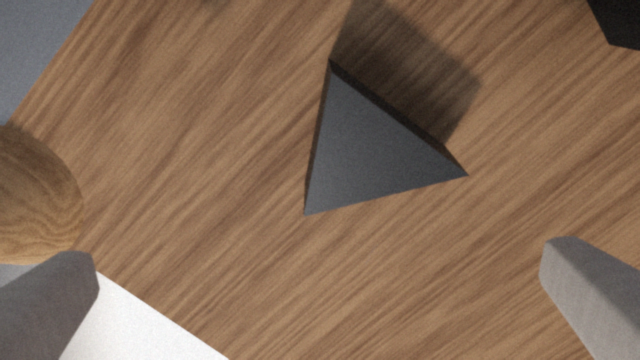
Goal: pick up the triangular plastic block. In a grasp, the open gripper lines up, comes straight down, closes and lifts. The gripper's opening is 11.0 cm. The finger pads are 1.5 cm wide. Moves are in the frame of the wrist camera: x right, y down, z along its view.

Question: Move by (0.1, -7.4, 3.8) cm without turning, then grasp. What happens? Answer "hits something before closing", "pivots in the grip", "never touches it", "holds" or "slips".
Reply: never touches it

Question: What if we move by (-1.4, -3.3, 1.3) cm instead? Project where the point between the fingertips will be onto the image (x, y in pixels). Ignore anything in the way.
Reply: (269, 137)

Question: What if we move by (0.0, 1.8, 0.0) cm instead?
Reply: (319, 339)

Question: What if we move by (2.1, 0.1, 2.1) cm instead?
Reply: (392, 255)

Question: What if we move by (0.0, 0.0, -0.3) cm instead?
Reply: (319, 268)

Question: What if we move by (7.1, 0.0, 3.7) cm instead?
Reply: (537, 244)

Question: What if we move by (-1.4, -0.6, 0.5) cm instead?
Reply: (265, 239)
